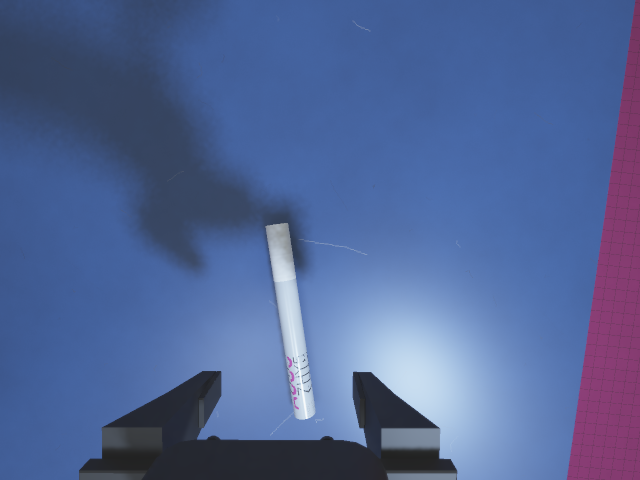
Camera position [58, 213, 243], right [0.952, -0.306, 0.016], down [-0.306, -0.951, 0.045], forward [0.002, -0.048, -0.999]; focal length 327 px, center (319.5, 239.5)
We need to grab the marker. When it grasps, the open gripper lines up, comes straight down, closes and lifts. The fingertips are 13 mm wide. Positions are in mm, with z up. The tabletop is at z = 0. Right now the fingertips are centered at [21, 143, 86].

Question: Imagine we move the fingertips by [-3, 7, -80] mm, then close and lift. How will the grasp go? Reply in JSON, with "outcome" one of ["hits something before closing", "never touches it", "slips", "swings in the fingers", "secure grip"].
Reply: {"outcome": "secure grip"}
